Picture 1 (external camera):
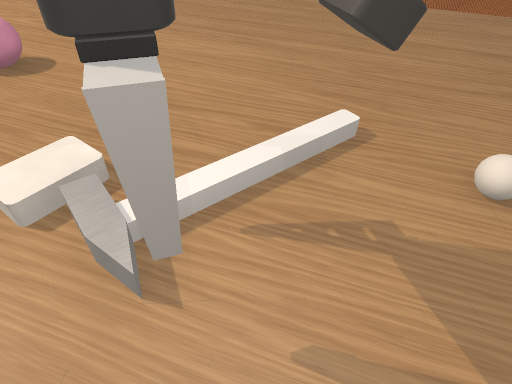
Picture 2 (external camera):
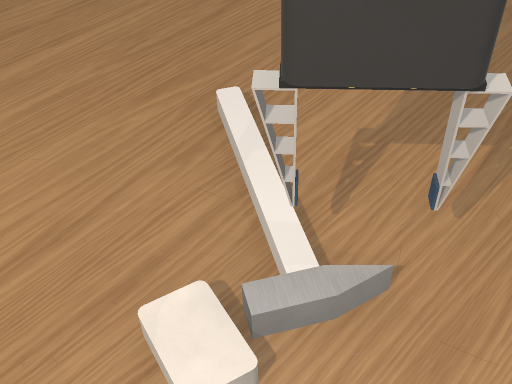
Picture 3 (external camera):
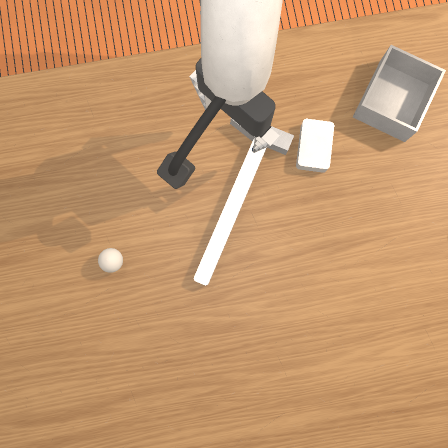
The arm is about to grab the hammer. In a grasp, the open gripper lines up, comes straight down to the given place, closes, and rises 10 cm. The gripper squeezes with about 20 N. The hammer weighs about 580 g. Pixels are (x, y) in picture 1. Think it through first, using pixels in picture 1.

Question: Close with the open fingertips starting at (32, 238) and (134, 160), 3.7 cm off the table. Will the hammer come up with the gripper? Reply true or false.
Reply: Way in: clear.
Between the pads: nothing. They close 1.0 cm short of it.
Answer: false
